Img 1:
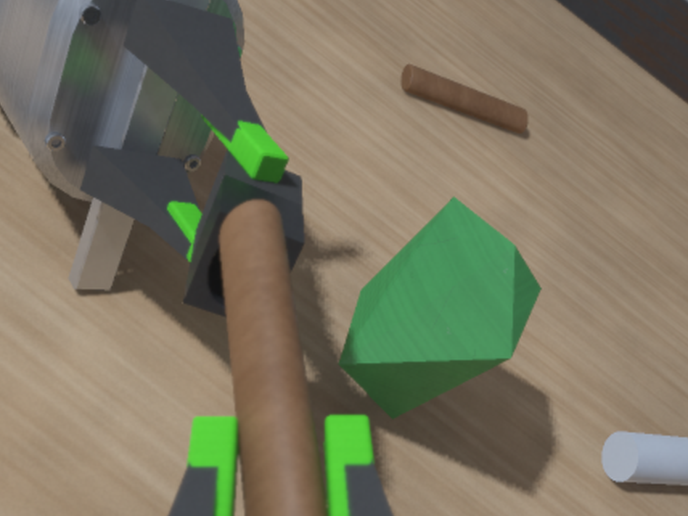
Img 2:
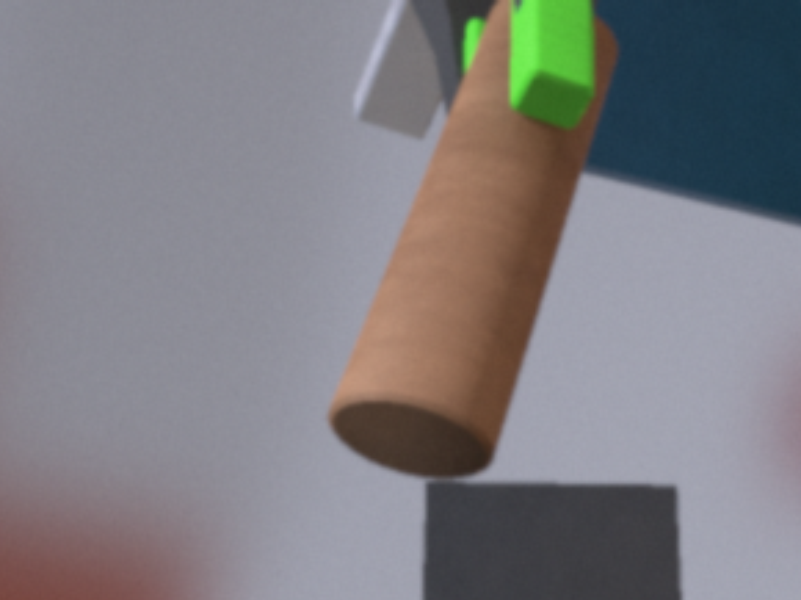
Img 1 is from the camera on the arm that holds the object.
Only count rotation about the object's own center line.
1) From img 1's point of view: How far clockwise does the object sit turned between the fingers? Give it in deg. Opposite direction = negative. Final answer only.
19
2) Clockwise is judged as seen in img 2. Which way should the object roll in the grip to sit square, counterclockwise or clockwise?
clockwise
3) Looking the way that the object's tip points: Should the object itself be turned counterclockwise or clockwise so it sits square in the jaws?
counterclockwise
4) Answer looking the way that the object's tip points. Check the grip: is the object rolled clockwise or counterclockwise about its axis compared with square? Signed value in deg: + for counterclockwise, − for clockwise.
-19
